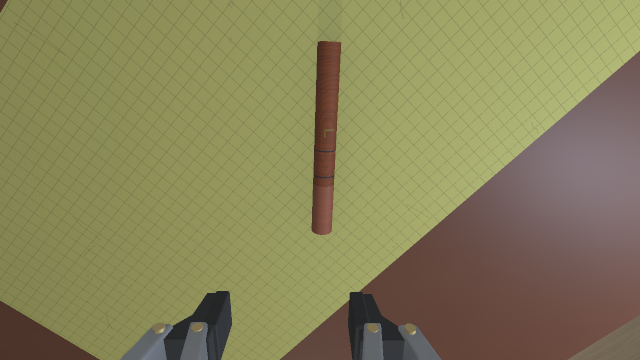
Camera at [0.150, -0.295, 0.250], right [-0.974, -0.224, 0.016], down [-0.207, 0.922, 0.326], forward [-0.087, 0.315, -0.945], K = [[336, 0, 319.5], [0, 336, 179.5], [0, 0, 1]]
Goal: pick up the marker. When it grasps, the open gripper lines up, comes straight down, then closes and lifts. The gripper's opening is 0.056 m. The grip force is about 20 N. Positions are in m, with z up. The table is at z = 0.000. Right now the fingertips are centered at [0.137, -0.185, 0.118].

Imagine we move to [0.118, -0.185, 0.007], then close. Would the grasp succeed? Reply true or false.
true

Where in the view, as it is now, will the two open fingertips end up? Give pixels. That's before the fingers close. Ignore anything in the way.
[288, 215] and [359, 216]

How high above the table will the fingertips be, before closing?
0.007 m

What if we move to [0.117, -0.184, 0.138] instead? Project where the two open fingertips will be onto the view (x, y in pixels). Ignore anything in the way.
[268, 349] and [398, 350]

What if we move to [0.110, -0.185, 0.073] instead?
[292, 264] and [384, 265]

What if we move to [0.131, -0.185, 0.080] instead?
[256, 265] and [352, 266]

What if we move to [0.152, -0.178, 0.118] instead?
[198, 312] and [315, 313]

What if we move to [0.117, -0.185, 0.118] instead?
[272, 314] and [388, 315]

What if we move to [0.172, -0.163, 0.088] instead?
[178, 290] and [276, 291]

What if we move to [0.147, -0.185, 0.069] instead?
[234, 250] and [325, 251]
